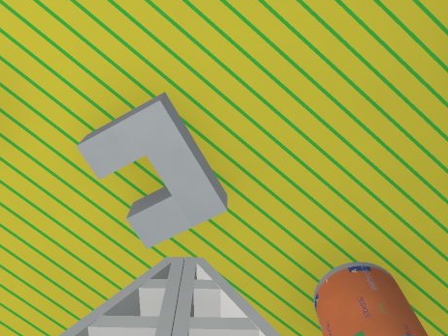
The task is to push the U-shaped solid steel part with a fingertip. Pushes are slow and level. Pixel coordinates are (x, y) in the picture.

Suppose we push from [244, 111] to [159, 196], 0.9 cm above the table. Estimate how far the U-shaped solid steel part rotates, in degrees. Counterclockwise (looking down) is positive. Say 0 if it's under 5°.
-35
